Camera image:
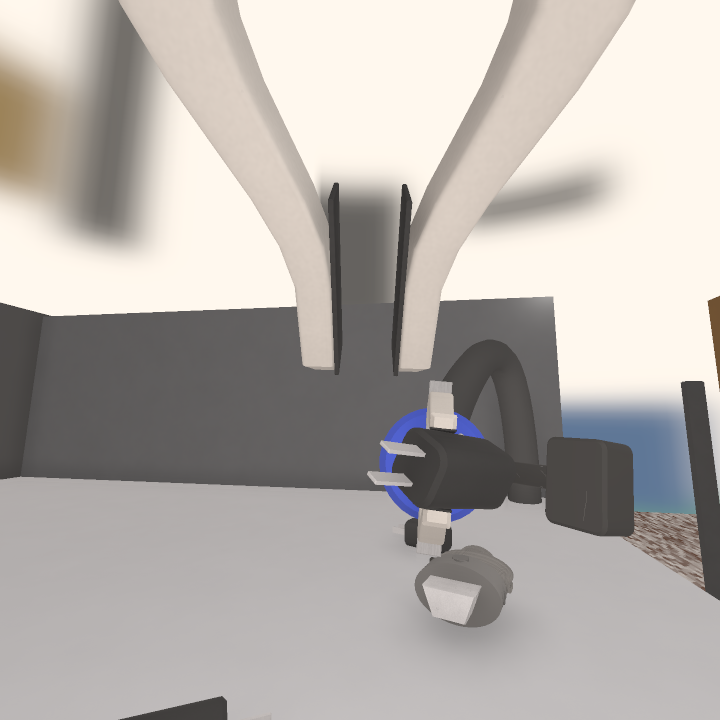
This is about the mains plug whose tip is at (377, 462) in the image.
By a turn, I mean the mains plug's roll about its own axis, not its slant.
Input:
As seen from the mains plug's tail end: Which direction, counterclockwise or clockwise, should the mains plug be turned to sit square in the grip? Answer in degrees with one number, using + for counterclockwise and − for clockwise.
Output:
-26
